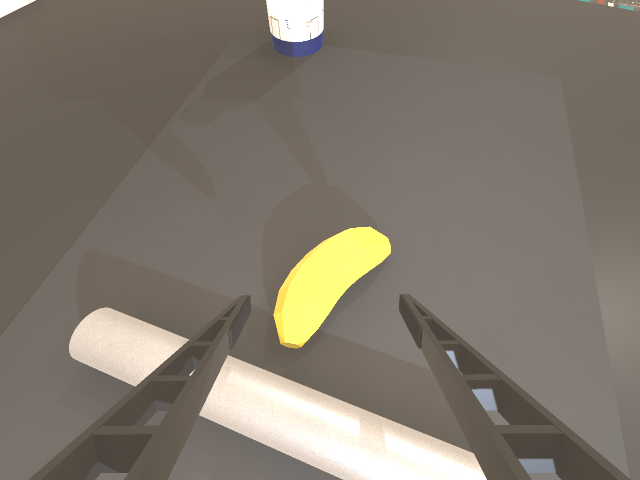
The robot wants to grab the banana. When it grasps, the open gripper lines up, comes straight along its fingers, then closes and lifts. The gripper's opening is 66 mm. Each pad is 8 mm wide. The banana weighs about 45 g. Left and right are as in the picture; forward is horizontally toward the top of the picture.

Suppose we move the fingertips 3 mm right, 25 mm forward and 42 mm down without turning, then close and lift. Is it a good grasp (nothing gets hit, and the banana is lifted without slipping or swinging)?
Yes

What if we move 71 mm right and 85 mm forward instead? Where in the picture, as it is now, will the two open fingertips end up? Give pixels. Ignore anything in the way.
[389, 162] and [503, 161]

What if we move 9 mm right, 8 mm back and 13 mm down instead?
[273, 328] and [415, 327]

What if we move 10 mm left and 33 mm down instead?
[243, 326] and [367, 325]

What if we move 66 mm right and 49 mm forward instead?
[386, 212] and [513, 211]

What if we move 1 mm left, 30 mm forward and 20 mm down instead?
[262, 264] and [383, 264]

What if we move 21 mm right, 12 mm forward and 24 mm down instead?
[302, 297] and [428, 296]

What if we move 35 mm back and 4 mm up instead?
[238, 388] and [412, 387]
